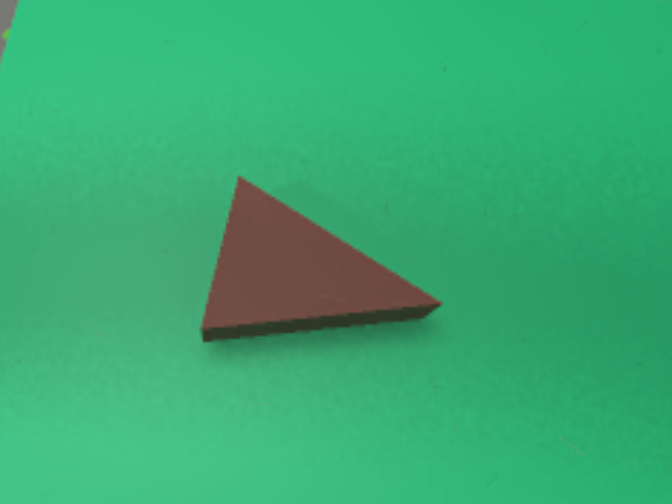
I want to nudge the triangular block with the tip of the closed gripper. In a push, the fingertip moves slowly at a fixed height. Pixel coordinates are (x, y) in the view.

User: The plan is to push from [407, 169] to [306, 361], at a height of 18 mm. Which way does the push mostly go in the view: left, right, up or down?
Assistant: down

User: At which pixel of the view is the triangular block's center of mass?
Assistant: [290, 278]

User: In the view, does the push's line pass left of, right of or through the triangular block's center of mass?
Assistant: Right of it

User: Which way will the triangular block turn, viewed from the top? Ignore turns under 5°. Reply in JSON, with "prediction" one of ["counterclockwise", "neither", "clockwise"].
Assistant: {"prediction": "clockwise"}
